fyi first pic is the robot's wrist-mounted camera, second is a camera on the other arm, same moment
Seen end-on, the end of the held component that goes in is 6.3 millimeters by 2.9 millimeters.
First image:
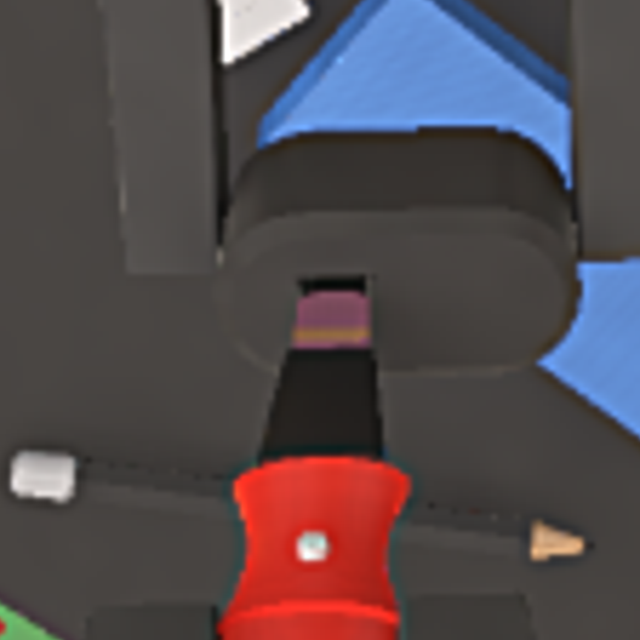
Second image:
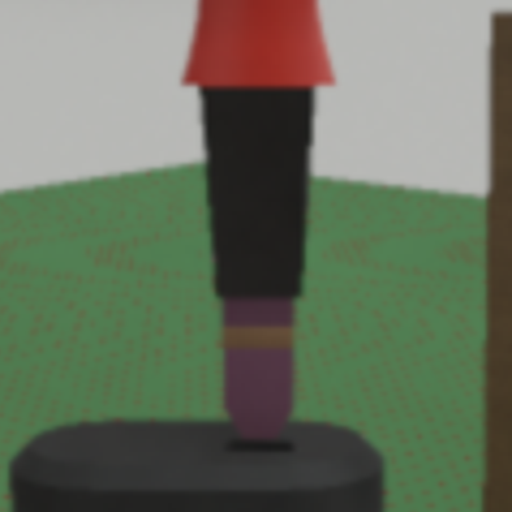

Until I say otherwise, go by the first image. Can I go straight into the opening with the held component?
Yes. It's lined up and straight, so push it straight in.
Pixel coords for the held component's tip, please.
[335, 298]
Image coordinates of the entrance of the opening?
[336, 294]
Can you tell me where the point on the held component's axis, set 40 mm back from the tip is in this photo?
[317, 554]
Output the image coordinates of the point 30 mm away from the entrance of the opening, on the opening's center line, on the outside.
[322, 474]
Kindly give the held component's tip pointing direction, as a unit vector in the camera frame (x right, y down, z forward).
[-0.03, -0.43, 0.90]
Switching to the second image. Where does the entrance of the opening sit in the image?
[260, 444]
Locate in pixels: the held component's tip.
[259, 435]
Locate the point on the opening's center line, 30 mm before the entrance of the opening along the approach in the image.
[258, 107]
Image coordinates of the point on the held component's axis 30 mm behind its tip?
[258, 97]
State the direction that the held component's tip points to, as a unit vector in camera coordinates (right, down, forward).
[0.00, 0.99, 0.15]
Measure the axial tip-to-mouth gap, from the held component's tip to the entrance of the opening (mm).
0.8 mm
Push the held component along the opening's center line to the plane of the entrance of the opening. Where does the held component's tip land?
[260, 444]
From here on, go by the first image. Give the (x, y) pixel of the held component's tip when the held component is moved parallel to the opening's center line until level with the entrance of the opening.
[336, 294]
